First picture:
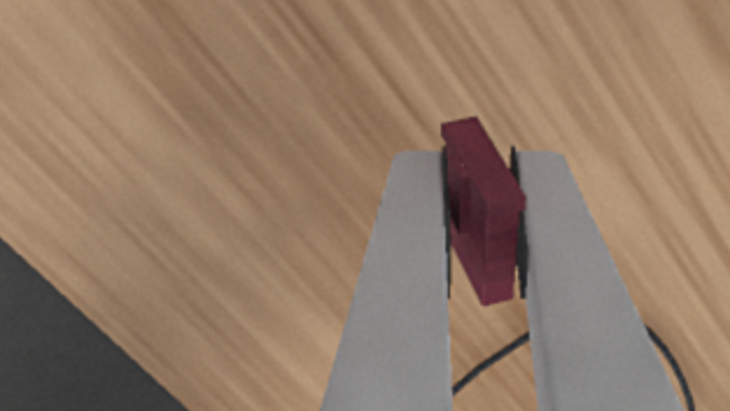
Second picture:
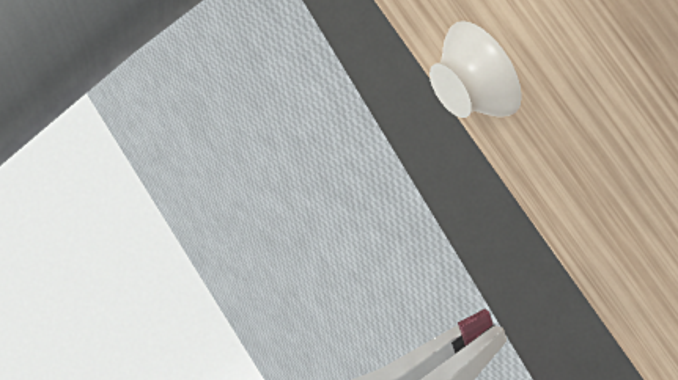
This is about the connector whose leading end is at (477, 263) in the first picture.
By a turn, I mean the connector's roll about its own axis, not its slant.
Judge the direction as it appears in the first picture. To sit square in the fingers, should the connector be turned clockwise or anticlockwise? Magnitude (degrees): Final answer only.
clockwise, 18°
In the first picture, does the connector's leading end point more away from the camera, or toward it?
away
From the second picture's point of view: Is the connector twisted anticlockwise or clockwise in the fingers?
clockwise
